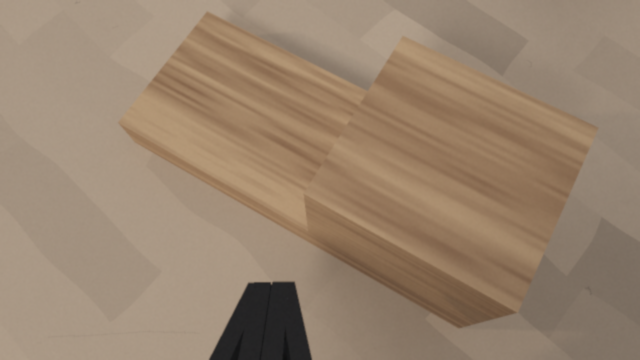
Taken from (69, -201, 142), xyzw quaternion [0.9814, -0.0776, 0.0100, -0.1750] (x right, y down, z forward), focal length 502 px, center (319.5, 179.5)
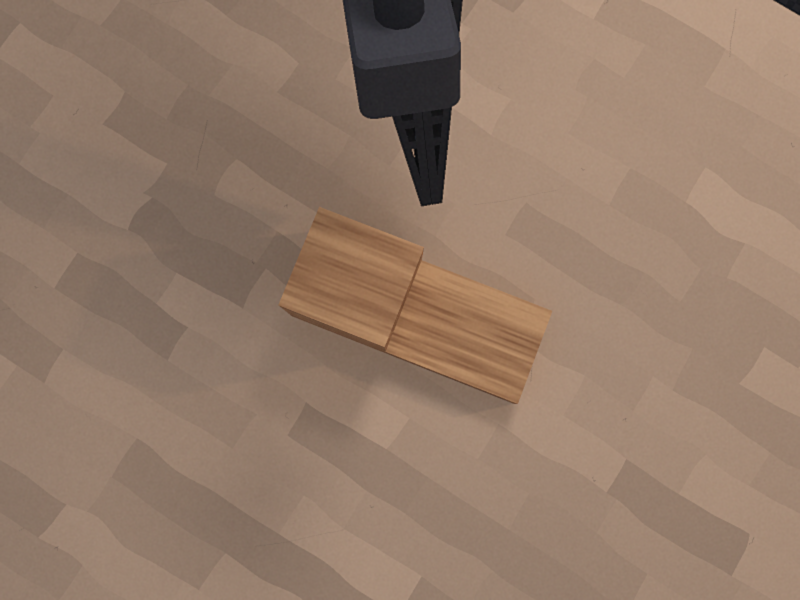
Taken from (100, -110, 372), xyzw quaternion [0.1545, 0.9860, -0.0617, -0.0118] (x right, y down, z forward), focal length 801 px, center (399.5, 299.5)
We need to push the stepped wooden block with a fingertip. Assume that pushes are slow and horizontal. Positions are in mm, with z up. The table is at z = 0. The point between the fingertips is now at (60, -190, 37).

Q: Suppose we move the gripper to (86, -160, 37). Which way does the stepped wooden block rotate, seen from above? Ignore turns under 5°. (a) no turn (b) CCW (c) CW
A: a

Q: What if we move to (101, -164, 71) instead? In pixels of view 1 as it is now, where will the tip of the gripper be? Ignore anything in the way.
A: (484, 90)

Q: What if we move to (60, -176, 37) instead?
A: (265, 247)

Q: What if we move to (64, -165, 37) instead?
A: (276, 198)
